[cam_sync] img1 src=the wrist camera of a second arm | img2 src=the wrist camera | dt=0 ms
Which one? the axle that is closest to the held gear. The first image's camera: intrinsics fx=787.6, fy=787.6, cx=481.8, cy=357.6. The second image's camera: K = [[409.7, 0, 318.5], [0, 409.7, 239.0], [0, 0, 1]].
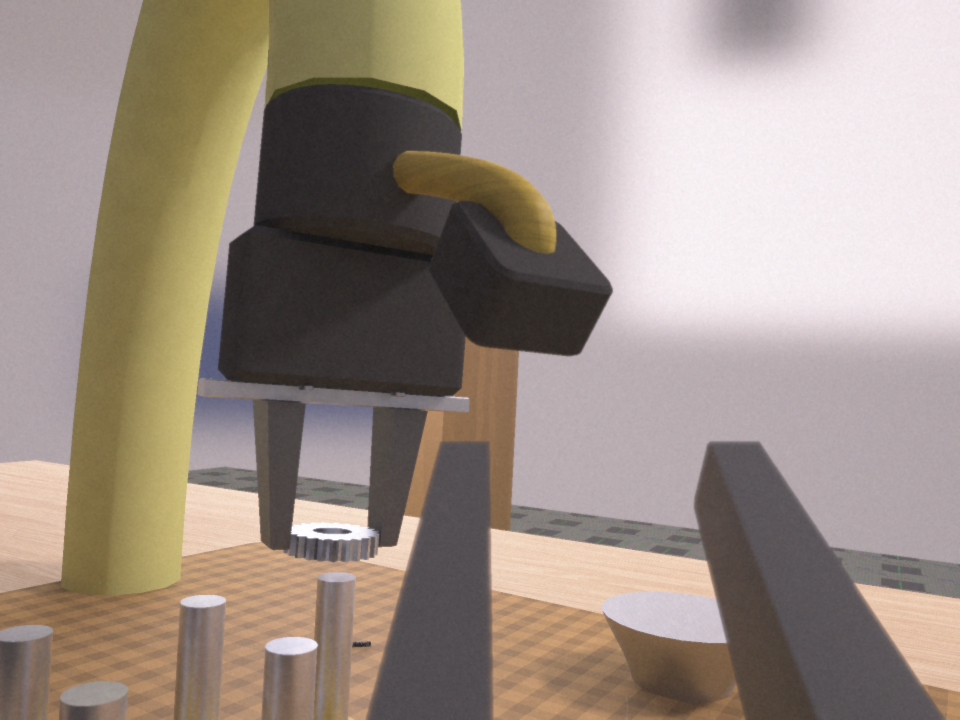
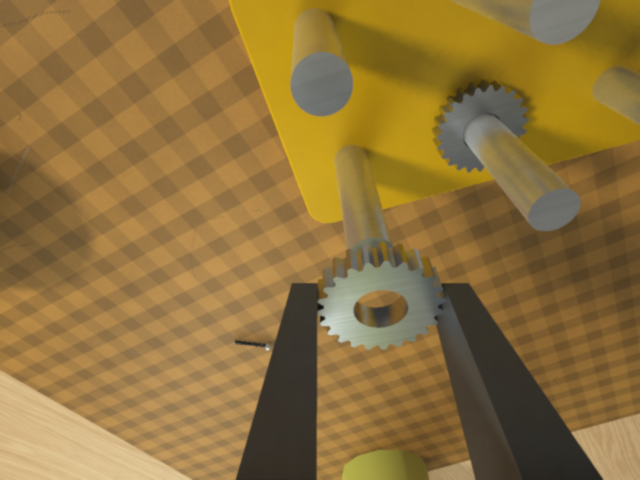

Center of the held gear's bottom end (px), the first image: [330, 552]
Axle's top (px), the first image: [336, 577]
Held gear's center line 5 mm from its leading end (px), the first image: [331, 538]
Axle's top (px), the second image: [372, 256]
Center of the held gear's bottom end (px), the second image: [377, 289]
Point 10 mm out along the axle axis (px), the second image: [377, 280]
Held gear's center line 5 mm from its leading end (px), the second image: [379, 302]
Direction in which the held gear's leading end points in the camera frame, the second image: [0.00, -0.61, 0.79]
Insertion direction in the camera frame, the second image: [-0.03, -0.60, 0.80]
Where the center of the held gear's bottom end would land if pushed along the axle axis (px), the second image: [373, 271]
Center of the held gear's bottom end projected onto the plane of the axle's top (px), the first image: [329, 573]
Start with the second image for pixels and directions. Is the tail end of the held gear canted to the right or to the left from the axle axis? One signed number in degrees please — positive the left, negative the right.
2
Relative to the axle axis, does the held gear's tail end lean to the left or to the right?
Left
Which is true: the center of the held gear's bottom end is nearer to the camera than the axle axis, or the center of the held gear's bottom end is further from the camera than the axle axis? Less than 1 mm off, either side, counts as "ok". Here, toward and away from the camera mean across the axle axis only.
Further
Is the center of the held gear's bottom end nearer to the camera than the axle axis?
No
